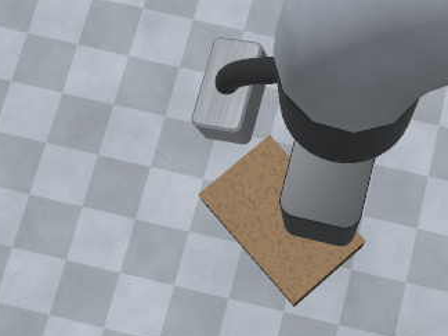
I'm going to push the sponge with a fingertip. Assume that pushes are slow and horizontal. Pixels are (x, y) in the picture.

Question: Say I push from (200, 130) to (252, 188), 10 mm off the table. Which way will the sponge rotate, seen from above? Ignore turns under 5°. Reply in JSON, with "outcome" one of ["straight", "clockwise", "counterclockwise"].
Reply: {"outcome": "straight"}
